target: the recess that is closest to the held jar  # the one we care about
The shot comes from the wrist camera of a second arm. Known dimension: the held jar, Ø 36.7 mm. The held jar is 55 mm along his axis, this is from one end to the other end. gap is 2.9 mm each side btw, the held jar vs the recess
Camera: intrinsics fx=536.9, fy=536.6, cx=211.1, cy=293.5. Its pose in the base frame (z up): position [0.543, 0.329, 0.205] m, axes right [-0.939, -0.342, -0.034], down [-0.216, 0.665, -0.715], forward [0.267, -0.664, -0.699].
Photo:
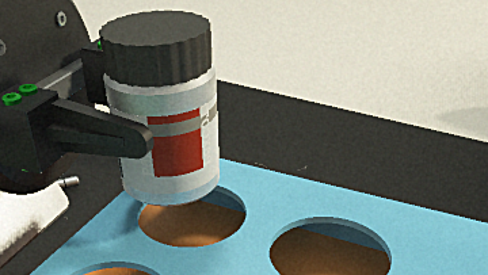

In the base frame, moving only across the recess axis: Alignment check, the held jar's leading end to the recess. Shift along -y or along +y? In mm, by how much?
+y, 2.4 mm
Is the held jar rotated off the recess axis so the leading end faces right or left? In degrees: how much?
right, 0.4°
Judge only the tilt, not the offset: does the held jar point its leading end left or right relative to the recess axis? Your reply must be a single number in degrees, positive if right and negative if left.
0.4
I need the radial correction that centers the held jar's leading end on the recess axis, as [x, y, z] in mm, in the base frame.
[-8.5, 2.4, 0.0]
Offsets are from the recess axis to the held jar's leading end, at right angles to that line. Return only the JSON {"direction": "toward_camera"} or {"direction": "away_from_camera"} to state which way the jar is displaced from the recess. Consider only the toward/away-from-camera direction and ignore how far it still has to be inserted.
{"direction": "away_from_camera"}
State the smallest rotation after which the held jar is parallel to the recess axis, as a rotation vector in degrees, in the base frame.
[-1, -1, 0]
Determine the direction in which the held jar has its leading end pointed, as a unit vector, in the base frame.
[-0.02, 0.02, -1.00]
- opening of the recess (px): (191,212)
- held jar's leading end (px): (171,182)
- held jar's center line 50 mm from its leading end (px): (156,45)
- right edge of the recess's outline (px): (245,208)
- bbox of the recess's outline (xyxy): [137, 182, 246, 247]
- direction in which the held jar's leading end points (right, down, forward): [0.04, 0.73, 0.68]
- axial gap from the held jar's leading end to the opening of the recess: 10.6 mm
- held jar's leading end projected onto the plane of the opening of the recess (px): (173,205)
